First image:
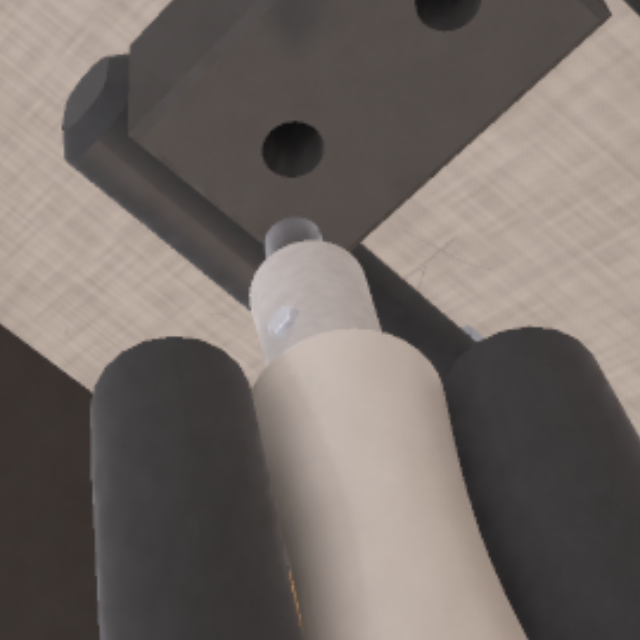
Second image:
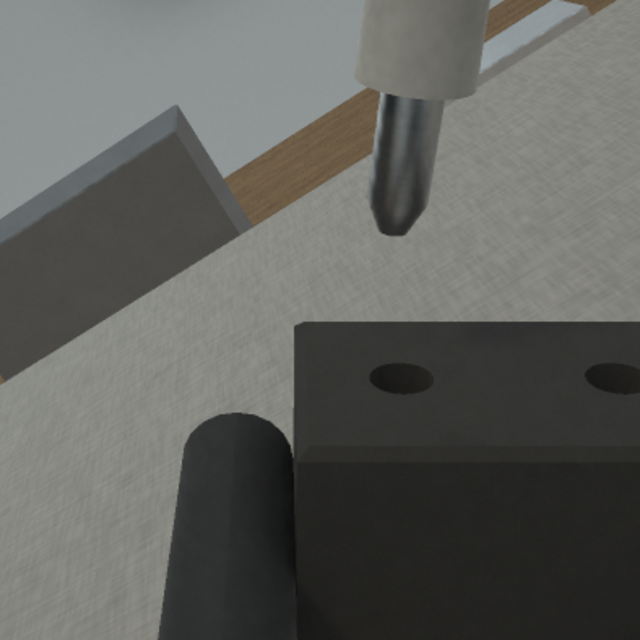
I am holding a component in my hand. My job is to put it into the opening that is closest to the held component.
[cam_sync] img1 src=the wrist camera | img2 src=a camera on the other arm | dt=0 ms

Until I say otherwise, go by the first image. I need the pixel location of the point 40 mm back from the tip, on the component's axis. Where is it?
(403, 618)
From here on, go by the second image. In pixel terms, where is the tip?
(392, 231)
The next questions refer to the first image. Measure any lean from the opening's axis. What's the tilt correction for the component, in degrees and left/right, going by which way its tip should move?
4° right
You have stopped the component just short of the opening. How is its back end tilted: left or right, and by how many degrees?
Right, 4°
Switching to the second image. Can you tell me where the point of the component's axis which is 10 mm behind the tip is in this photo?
(418, 59)
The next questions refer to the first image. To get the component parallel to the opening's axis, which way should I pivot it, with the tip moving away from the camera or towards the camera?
towards
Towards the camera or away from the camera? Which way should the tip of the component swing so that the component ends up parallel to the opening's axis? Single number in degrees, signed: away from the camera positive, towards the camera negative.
-3
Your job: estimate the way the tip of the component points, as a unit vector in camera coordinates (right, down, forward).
[0.00, -0.53, 0.85]
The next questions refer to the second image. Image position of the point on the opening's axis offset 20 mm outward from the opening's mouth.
(422, 58)
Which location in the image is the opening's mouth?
(401, 378)
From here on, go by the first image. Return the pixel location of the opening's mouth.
(292, 149)
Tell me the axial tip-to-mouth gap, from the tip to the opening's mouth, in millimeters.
10.0 mm
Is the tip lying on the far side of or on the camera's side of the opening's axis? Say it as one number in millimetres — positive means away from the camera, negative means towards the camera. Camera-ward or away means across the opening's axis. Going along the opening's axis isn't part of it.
0.6
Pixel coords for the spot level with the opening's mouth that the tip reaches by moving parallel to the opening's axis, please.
(280, 159)
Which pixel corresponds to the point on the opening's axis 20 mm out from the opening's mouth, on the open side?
(315, 303)
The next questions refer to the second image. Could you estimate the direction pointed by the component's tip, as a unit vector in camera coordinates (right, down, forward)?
[-0.09, 0.83, 0.56]
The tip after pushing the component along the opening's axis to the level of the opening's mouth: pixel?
(384, 377)
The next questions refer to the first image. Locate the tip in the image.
(289, 230)
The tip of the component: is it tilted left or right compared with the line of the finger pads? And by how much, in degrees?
0 degrees
